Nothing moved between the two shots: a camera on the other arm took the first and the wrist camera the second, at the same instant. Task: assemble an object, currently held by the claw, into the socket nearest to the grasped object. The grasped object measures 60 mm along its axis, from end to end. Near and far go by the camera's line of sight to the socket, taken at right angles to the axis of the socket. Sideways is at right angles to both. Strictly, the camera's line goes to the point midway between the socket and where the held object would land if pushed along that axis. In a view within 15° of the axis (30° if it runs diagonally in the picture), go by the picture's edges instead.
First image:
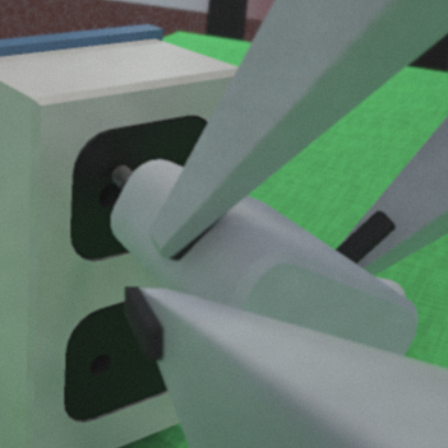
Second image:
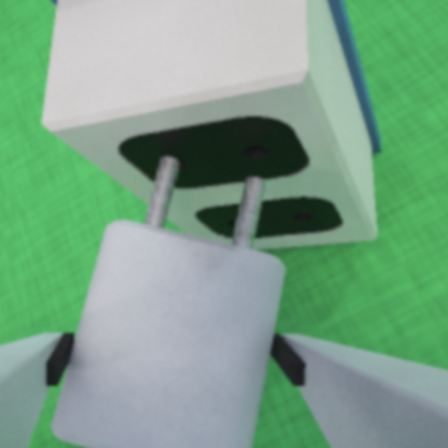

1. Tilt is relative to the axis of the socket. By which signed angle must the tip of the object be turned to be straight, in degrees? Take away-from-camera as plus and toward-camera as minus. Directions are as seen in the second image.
+3°
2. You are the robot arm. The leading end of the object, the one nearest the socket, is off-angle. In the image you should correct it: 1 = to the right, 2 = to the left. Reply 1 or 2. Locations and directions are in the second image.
2
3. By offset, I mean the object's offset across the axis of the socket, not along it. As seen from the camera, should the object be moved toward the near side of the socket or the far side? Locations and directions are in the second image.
far
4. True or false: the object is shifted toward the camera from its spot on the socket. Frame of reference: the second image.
True
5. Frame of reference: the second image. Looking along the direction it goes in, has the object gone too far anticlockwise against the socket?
No
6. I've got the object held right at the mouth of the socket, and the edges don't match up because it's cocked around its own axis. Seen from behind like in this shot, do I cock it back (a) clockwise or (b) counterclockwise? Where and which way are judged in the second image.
b
